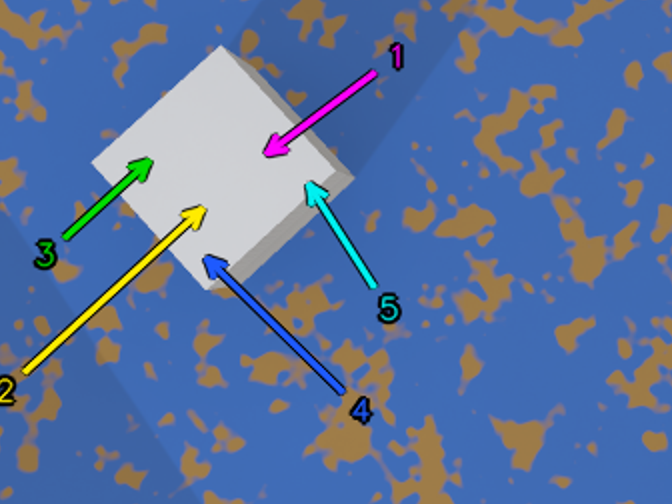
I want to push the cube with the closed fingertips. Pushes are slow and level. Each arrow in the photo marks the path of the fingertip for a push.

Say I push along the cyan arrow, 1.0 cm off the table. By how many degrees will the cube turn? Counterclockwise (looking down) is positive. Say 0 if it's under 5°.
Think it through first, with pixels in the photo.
The push goes from [373, 285] to [309, 185].
In the photo, it goes mostly up.
The center of mass is at [231, 170]. Projected to the push's height, it's at [237, 172].
The push's line passes right of the center of mass.
Pushing up, right of the center of mass, turns it counterclockwise.
Answer: 14
